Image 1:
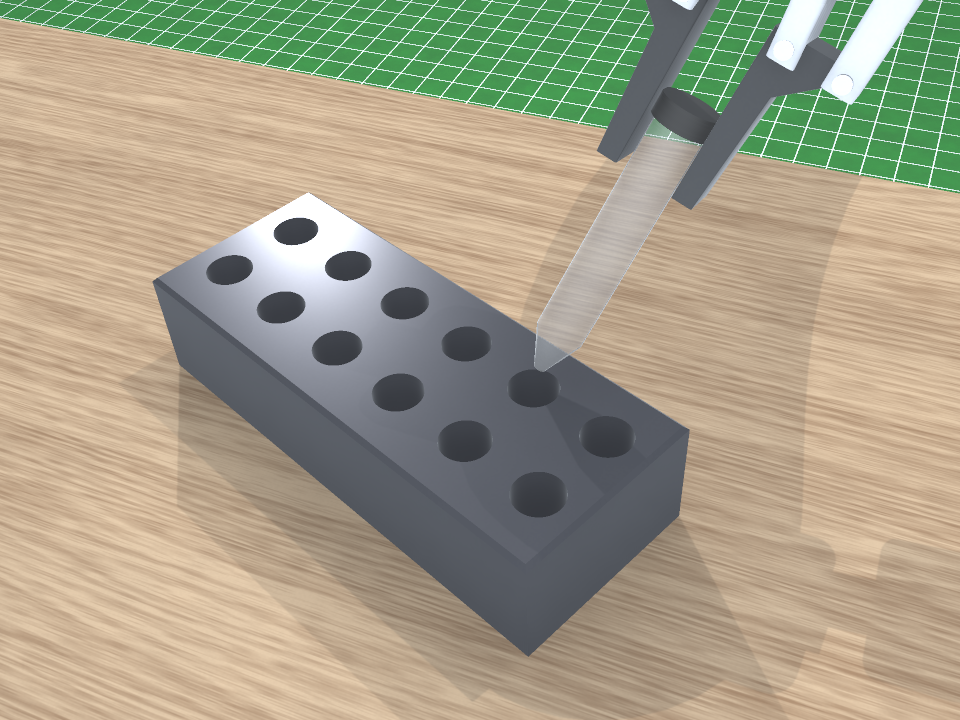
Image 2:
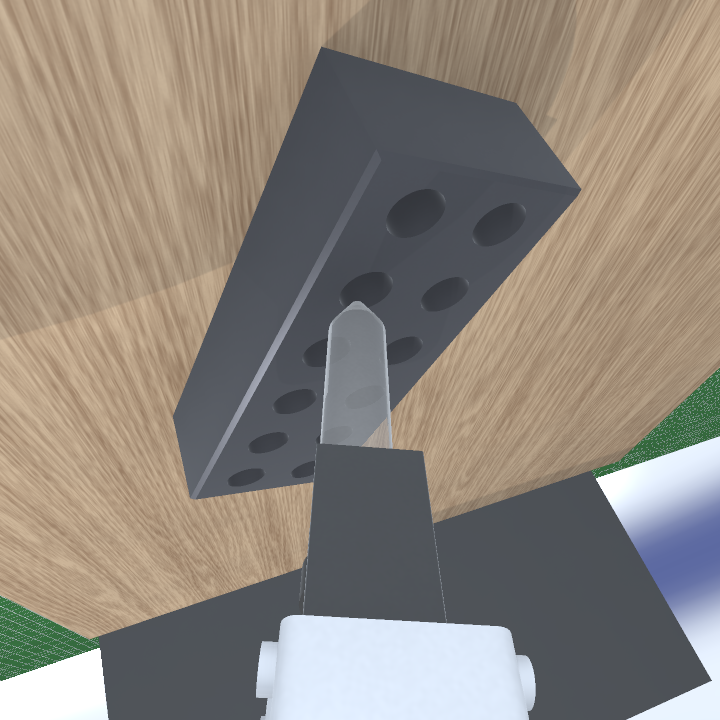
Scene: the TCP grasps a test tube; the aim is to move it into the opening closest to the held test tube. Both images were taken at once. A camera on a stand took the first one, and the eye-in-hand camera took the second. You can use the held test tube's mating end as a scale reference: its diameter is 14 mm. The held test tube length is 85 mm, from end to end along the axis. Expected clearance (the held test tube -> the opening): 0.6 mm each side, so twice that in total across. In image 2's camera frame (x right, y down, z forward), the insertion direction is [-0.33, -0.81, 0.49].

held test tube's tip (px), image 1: (539, 367)
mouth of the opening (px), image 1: (533, 388)
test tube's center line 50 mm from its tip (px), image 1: (624, 222)
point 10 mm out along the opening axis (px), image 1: (533, 362)
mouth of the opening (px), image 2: (366, 291)
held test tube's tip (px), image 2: (357, 306)
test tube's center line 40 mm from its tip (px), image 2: (356, 407)
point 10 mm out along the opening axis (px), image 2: (379, 320)
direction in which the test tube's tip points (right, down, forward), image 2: [0.00, -0.60, 0.80]
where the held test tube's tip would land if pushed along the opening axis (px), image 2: (351, 294)
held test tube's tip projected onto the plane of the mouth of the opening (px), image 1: (539, 378)
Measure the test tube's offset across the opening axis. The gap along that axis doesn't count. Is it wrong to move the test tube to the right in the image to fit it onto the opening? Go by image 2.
No
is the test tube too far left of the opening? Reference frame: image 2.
yes
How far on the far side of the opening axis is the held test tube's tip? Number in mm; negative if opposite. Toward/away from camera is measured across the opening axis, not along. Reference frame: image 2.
-1.6
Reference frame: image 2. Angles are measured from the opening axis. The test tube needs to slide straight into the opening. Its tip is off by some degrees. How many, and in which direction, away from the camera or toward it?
27 degrees, away from the camera.
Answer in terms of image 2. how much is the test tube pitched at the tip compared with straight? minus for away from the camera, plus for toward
-27°
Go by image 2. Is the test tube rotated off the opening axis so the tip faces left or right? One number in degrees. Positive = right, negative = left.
+12
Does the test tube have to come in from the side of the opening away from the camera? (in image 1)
Yes
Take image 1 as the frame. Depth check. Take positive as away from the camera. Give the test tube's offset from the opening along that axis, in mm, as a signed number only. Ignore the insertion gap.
+3.7
